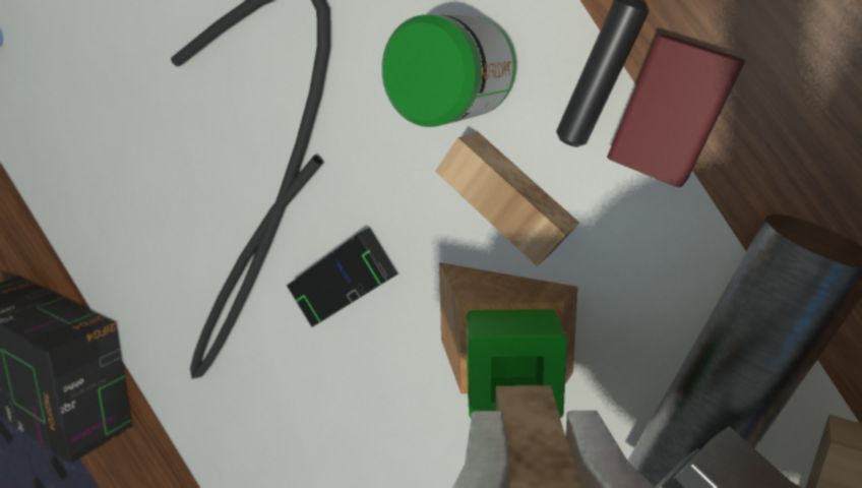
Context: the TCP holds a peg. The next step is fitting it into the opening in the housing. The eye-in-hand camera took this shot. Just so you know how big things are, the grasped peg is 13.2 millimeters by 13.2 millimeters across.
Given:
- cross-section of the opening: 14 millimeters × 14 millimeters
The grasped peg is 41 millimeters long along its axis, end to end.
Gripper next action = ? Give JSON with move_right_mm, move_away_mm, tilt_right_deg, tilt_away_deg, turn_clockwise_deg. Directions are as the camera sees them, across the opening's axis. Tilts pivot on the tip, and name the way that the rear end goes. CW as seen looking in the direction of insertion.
{"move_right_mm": 0.1, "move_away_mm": 0.0, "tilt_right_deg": 0, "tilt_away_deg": 0, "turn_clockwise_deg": 0}
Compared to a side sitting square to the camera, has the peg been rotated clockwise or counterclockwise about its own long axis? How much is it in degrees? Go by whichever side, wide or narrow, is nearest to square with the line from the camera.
11° clockwise
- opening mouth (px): (517, 379)
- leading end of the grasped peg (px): (522, 409)
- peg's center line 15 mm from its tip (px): (530, 448)
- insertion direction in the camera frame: [0.03, -0.32, 0.95]
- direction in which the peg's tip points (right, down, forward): [0.03, -0.31, 0.95]
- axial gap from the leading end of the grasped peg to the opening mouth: 13.7 mm
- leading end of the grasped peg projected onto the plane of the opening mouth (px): (516, 379)
